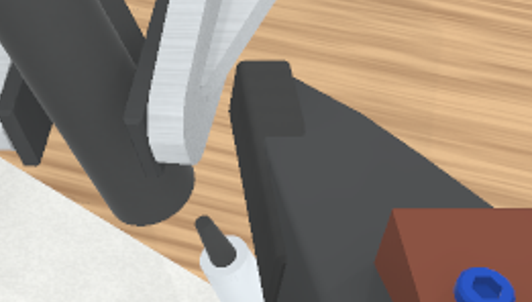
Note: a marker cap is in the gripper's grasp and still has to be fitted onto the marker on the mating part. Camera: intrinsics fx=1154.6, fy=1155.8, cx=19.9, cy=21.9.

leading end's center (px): [151, 188]
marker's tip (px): [202, 222]
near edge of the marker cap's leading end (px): [170, 219]
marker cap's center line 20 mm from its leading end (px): [88, 85]
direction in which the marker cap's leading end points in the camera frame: [0.43, 0.67, 0.60]
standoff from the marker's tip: 11.7 mm
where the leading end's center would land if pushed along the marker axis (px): [187, 244]
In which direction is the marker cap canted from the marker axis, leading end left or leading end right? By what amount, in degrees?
1° left
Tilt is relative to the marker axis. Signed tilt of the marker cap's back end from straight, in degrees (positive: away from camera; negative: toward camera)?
-4°
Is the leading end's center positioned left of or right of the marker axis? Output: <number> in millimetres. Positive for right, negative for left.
-3.2
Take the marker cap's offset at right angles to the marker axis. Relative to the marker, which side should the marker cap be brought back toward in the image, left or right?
Right
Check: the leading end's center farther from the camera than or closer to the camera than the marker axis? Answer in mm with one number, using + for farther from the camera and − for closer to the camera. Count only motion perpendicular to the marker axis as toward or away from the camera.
-2.0
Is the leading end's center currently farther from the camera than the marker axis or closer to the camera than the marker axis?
closer
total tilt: 4°
